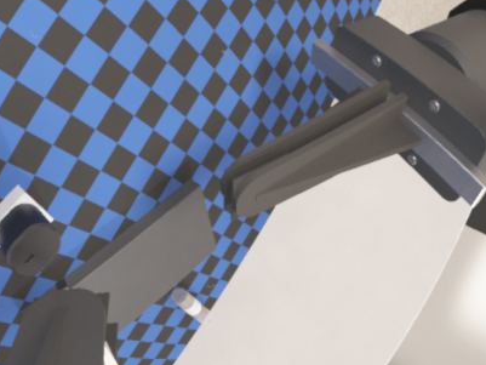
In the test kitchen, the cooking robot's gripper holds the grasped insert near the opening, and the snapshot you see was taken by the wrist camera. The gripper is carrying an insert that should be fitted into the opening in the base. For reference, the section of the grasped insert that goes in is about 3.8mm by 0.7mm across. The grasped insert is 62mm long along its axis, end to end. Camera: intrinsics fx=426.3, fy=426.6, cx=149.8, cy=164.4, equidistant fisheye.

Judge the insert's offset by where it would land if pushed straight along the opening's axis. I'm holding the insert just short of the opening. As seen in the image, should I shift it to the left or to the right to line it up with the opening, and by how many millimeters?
To the left, 7.8 mm

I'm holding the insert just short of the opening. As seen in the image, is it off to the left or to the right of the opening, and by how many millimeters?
To the right, 7.8 mm

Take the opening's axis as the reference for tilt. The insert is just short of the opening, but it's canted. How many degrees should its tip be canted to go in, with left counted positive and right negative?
+7.7°

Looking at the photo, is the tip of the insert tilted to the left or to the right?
To the right.

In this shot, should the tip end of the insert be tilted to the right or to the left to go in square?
It should be tilted to the left.

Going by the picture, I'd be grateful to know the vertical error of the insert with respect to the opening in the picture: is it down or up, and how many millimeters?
Down, 6.0 mm

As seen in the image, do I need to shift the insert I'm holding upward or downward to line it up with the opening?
upward

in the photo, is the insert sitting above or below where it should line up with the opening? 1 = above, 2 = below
2
